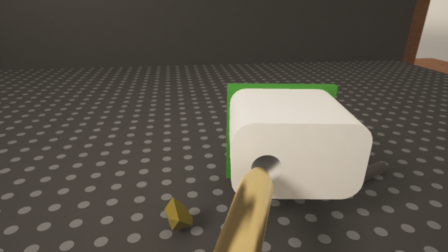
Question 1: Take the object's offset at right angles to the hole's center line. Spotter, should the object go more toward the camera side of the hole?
No

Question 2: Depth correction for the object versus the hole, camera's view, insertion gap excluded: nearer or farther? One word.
farther

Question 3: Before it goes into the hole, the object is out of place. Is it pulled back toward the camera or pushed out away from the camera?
Pulled back

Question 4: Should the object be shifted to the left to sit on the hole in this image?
No

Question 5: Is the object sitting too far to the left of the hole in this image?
Yes

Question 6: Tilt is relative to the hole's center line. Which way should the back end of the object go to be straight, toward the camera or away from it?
Away from the camera, by 5°.

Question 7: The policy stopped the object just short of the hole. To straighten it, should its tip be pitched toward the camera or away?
Its tip should be pitched toward the camera.

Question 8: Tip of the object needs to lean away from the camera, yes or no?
No

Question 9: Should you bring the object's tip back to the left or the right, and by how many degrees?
The left, 14°

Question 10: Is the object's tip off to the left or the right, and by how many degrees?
The right, 14°

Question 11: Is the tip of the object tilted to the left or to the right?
The tip is tilted to the right.
